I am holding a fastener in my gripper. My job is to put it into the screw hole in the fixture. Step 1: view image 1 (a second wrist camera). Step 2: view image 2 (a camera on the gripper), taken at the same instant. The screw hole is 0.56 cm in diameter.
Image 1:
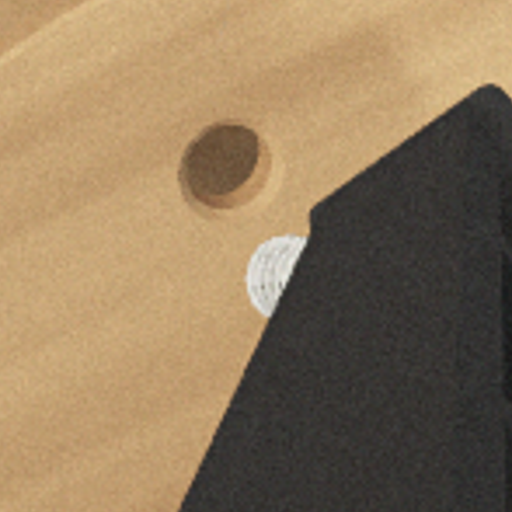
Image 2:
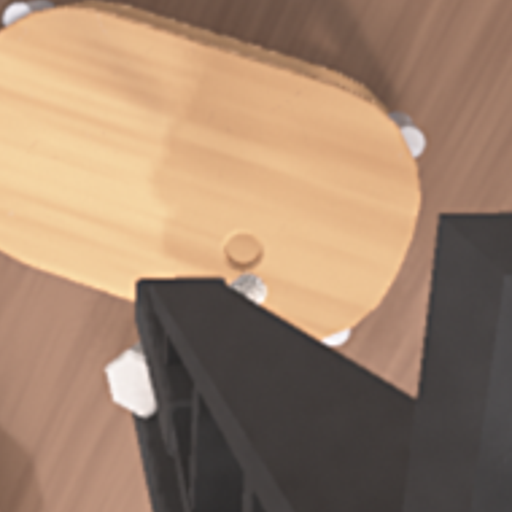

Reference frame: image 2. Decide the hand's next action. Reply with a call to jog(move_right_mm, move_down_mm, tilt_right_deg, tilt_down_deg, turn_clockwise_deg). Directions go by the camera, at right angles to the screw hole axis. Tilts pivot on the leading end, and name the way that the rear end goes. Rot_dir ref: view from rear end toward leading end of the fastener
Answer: jog(-2.0, -1.3, 20, -5, 0)
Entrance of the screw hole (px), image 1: (231, 170)
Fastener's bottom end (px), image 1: (281, 278)
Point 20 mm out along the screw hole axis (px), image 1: (335, 286)
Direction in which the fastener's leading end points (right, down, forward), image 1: [-0.46, 0.02, 0.89]
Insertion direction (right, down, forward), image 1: [-0.27, -0.29, 0.92]
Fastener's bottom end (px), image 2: (250, 288)
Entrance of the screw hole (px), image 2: (242, 250)
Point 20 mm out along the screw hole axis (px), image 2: (236, 284)
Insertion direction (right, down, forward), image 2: [0.21, -0.25, 0.95]
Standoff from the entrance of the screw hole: 17.4 mm
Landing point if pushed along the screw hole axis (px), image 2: (254, 259)
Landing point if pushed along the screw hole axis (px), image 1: (195, 178)
